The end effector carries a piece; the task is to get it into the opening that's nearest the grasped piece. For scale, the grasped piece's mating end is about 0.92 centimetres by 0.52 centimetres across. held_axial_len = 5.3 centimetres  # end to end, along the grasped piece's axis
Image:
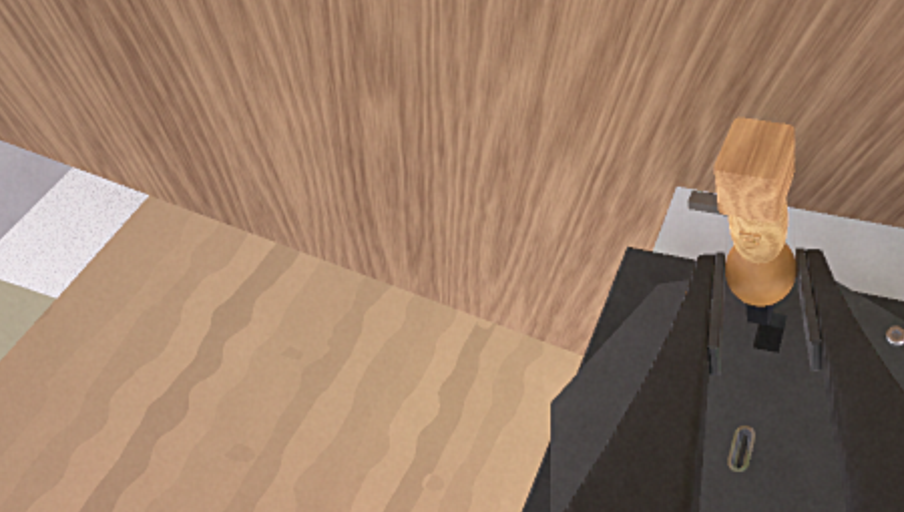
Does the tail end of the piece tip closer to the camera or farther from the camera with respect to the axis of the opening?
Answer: farther

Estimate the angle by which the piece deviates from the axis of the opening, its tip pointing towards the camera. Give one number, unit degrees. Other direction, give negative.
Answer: +7

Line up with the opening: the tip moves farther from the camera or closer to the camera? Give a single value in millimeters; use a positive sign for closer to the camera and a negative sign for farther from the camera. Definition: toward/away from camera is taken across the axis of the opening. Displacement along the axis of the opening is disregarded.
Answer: +3

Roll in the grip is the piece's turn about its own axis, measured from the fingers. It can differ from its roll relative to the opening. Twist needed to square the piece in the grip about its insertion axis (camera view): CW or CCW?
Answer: CCW

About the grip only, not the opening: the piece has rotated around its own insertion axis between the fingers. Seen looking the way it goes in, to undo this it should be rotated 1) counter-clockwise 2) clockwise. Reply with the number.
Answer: 1

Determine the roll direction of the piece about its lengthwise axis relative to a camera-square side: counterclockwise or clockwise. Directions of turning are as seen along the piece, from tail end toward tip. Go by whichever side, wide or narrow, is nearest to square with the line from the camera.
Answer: clockwise

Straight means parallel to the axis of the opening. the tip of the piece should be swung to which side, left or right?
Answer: left

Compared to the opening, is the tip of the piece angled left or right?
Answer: Right.
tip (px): x=762, y=309
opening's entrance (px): x=770, y=331
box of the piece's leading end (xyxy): [748, 293, 777, 326]
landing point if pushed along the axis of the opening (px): x=762, y=319
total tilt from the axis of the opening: 7 deg
